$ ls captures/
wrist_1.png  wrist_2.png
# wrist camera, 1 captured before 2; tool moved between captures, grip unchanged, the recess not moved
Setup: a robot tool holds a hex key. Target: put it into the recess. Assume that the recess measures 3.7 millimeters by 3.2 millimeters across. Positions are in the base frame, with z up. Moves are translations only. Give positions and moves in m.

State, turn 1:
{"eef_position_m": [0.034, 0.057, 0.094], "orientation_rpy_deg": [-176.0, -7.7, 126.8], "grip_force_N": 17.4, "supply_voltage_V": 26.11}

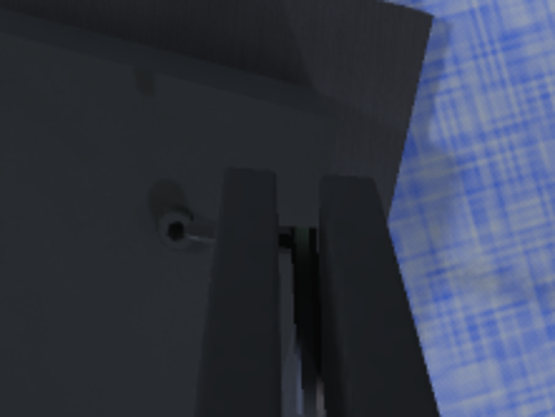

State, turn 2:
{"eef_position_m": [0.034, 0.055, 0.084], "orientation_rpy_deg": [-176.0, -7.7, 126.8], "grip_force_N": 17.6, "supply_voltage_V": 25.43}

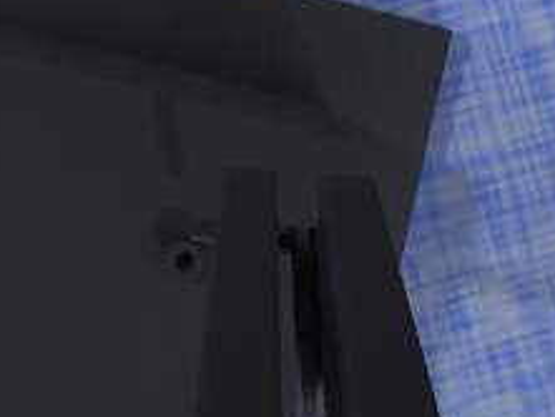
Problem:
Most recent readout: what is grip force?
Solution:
17.6 N
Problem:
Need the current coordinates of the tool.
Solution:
[0.034, 0.055, 0.084]
